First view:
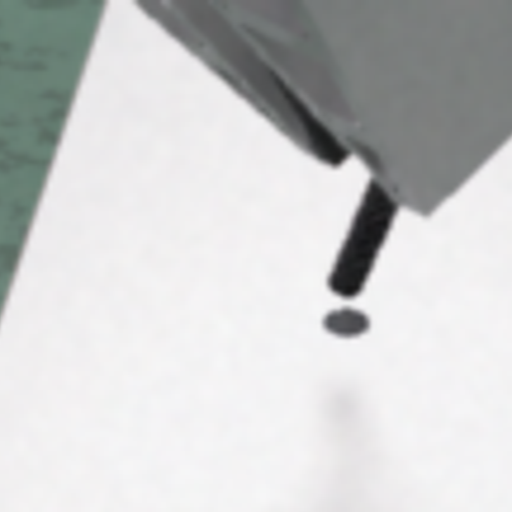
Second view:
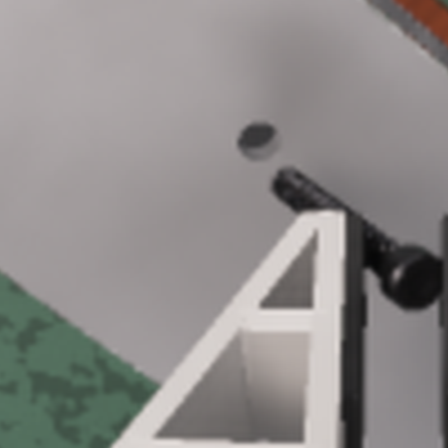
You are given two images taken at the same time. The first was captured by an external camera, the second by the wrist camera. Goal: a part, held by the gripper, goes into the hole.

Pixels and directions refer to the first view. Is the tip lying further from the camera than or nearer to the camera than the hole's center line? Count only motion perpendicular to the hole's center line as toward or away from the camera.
nearer

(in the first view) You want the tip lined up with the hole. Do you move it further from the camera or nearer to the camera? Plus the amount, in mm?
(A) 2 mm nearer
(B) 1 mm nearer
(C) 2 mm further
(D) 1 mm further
C

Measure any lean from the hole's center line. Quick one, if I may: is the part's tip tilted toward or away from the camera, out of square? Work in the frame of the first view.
Away

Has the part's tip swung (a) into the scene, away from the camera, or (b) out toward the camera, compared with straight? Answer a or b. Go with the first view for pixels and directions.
a
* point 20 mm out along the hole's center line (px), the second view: (294, 248)

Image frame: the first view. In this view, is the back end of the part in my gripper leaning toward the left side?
No

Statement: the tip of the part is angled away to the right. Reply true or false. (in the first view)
false
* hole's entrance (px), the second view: (259, 142)
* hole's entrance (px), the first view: (346, 322)
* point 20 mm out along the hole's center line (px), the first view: (365, 90)
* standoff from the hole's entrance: 5 mm
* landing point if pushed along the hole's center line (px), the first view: (340, 341)
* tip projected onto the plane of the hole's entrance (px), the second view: (276, 157)
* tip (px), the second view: (285, 182)
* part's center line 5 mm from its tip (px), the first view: (364, 238)
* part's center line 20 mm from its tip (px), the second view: (398, 268)
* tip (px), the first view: (344, 285)
